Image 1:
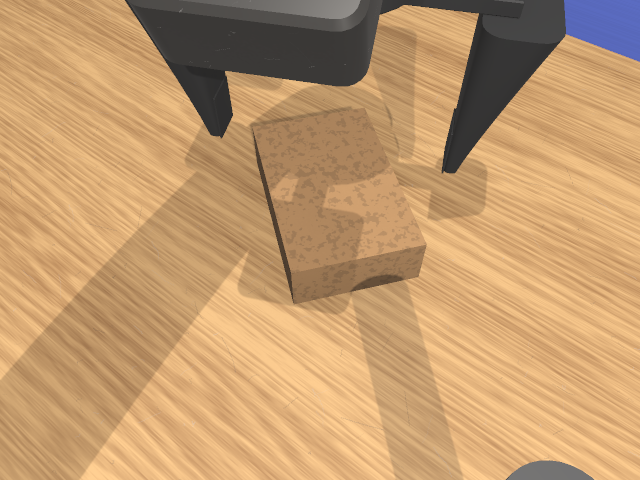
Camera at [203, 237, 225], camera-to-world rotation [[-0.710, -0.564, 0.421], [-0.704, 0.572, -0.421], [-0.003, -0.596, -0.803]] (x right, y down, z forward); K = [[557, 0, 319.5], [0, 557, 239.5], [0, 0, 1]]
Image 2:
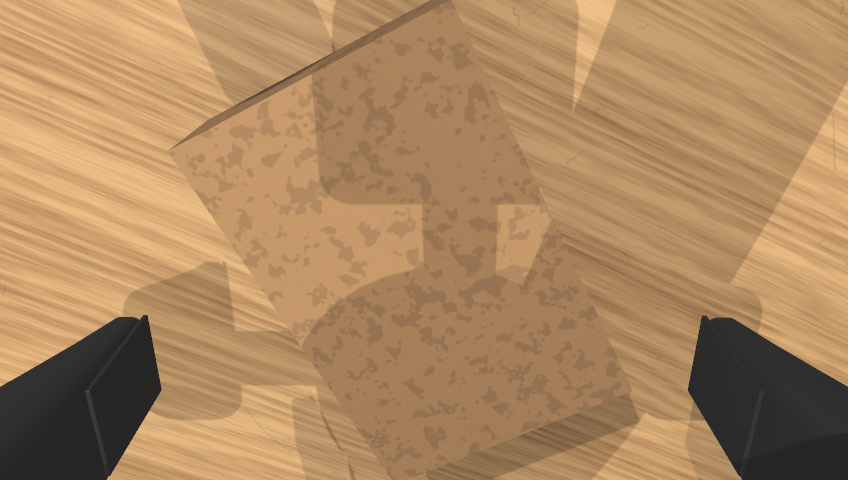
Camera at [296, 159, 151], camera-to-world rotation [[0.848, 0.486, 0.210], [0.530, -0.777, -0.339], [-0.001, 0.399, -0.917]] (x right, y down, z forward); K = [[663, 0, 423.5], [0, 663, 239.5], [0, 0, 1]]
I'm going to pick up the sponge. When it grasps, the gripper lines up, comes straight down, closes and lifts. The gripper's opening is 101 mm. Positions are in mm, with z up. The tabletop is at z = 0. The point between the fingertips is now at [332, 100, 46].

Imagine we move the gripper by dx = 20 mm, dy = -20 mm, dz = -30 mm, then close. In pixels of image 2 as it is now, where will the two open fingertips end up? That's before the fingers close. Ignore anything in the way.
[244, 382] and [656, 383]

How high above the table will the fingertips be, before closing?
16 mm

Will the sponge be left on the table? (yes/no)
no

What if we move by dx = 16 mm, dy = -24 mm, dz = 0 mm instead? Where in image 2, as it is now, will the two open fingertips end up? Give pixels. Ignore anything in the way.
[184, 472] and [678, 473]

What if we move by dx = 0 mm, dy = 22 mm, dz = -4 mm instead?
[210, 254] and [767, 254]

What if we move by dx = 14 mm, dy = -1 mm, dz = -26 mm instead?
[252, 319] and [695, 319]

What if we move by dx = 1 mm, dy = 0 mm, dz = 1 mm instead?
[156, 356] and [697, 356]
